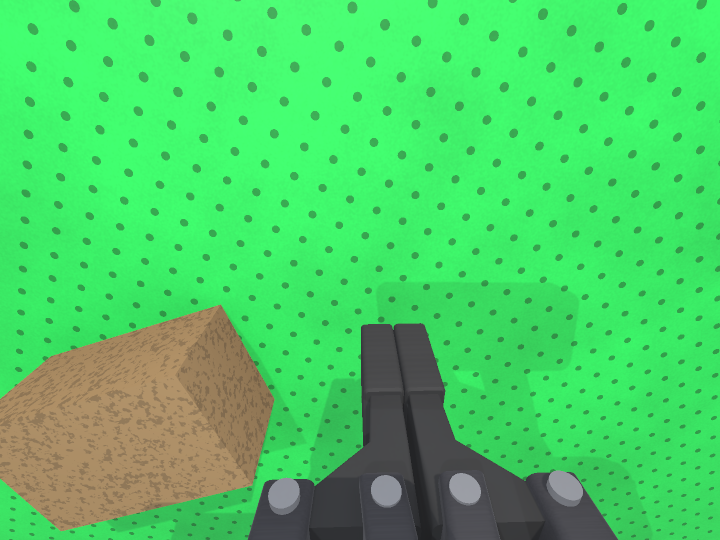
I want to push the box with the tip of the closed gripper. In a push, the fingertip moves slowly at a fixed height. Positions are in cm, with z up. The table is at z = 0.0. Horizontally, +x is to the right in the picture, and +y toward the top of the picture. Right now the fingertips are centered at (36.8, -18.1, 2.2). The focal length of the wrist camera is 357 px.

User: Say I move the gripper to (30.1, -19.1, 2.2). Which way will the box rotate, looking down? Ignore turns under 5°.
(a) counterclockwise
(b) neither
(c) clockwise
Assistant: a
